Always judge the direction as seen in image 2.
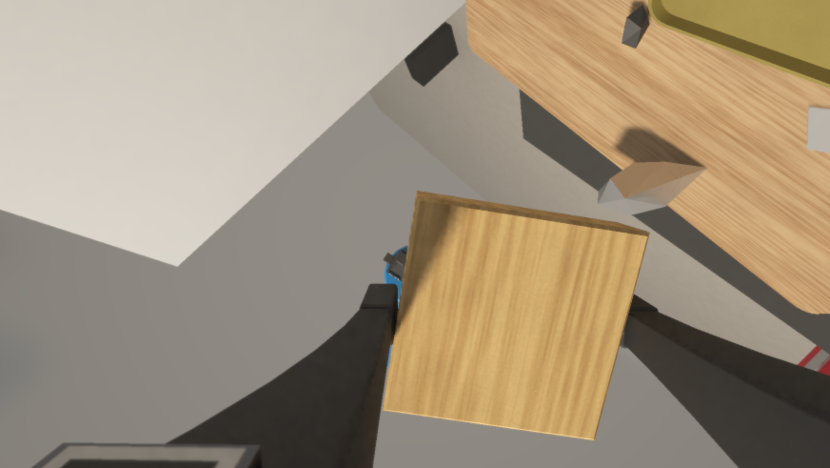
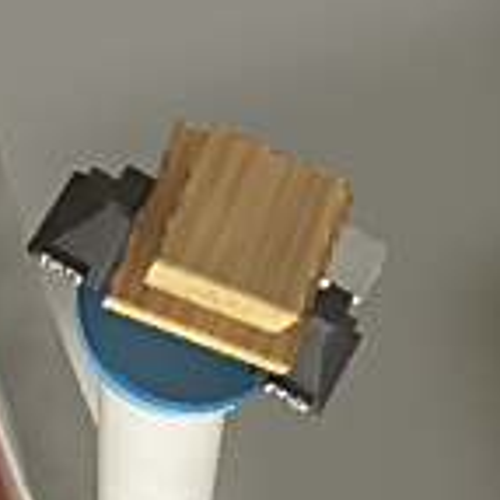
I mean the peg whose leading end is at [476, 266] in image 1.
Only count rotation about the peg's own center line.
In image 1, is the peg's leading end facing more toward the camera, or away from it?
Away
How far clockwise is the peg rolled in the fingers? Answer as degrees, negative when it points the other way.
-9
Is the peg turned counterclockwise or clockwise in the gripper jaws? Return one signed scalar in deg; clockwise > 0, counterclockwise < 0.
-9
